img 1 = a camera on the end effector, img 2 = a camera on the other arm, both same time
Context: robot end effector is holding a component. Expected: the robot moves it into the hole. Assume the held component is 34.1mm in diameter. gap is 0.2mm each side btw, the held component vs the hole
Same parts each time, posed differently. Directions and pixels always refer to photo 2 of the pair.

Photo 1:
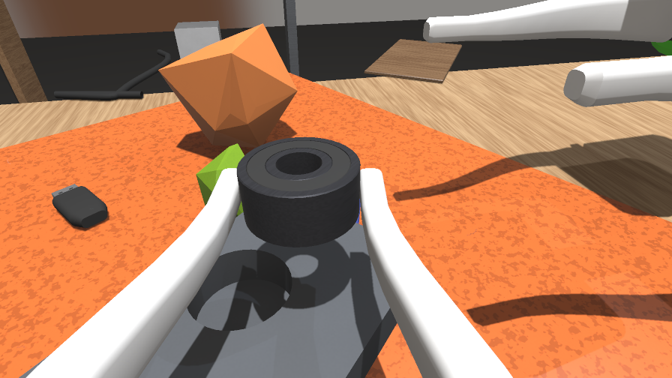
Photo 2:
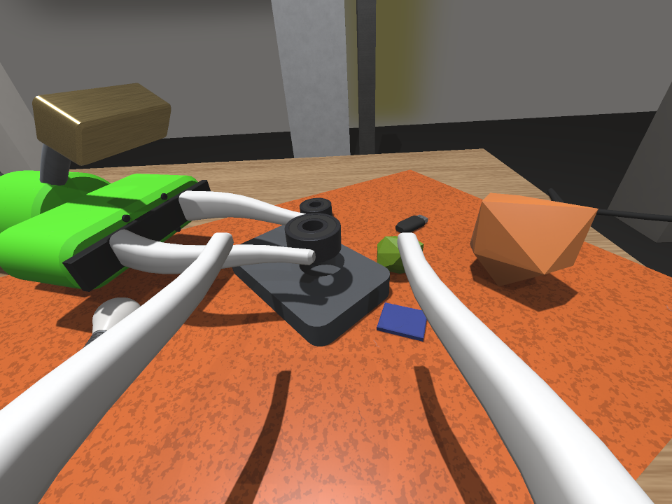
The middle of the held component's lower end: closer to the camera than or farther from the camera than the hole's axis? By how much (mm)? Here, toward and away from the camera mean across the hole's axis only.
closer, 21.9 mm
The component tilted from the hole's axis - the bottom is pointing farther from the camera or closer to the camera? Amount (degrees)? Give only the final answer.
0 deg
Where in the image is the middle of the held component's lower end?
(314, 247)

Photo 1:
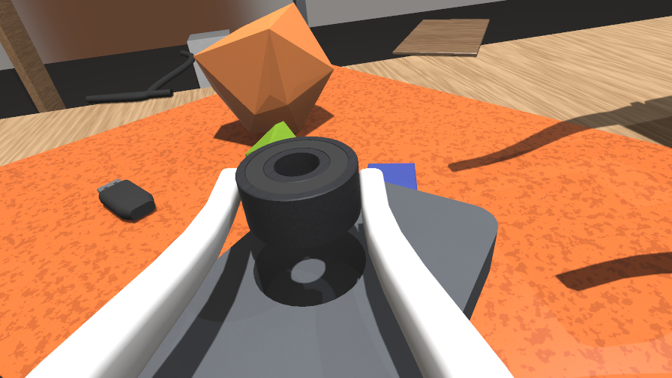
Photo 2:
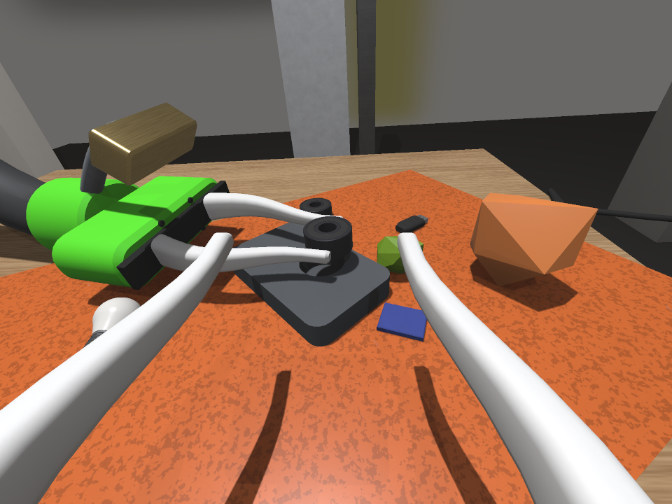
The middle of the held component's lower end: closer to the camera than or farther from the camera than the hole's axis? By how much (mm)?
closer, 2.2 mm
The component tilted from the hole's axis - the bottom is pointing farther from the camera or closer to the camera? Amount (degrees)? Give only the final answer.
0 deg
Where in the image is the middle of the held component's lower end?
(329, 246)

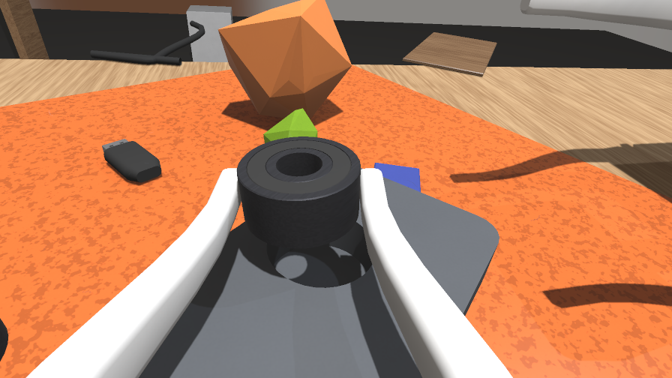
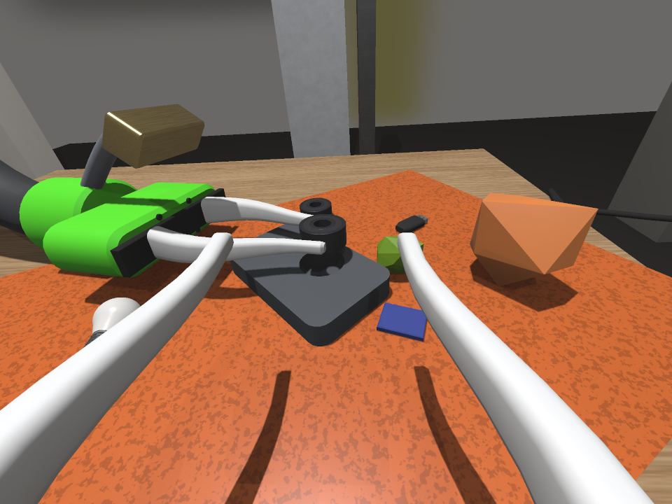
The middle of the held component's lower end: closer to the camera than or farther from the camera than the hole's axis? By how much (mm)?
farther, 5.8 mm
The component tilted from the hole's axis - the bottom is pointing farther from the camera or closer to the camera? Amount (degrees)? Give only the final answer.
closer, 4 deg
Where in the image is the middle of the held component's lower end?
(323, 242)
